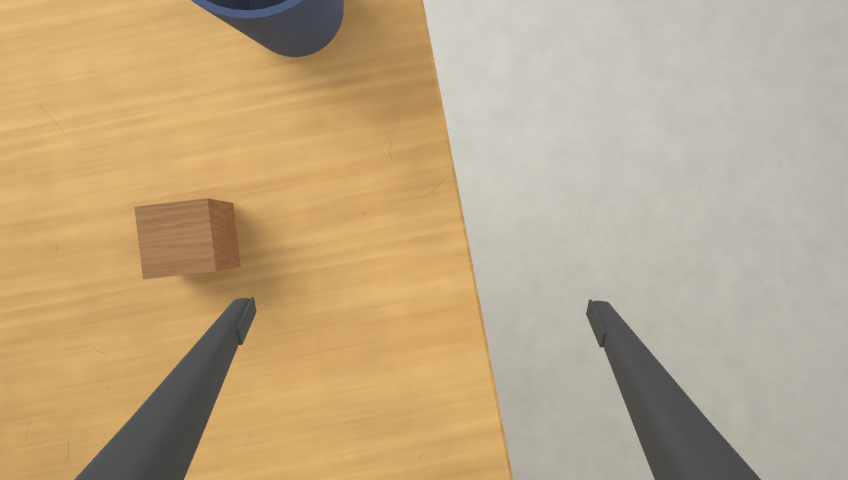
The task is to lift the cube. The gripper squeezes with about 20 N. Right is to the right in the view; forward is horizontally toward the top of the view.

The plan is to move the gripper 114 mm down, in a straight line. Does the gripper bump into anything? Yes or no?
No
